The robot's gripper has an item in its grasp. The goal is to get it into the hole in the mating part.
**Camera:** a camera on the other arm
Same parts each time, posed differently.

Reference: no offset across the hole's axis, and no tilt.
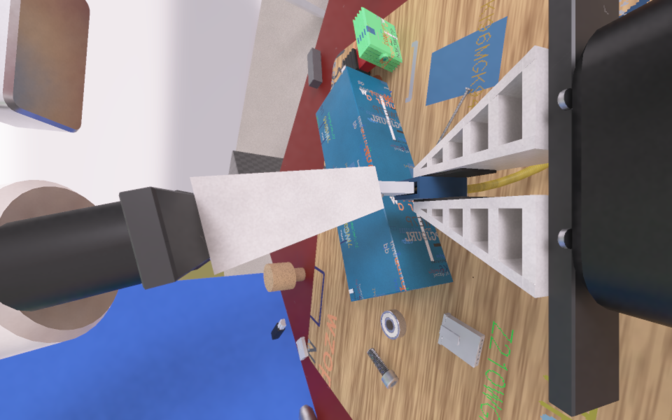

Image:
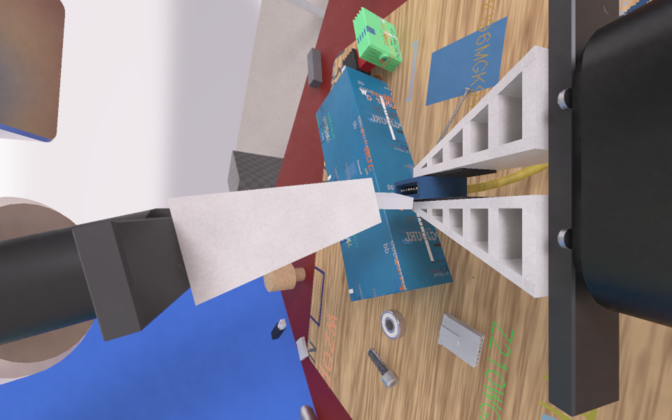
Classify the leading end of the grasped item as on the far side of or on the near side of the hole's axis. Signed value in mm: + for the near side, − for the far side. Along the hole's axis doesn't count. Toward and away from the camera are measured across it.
6
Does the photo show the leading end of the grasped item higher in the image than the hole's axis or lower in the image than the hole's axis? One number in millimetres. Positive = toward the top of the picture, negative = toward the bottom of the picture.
-5
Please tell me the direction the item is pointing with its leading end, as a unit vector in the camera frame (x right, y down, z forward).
[0.98, 0.01, 0.19]

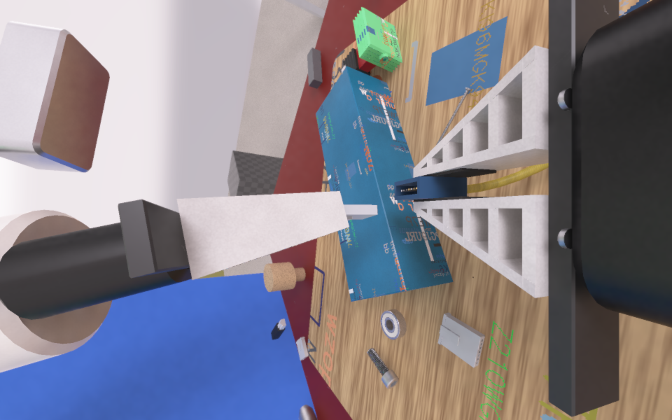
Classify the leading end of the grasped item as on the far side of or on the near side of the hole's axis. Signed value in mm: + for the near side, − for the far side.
-20
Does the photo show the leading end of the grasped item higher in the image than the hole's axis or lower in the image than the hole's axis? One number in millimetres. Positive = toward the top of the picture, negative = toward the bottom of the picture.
-12
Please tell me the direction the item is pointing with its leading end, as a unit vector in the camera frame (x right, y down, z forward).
[0.96, 0.00, 0.28]
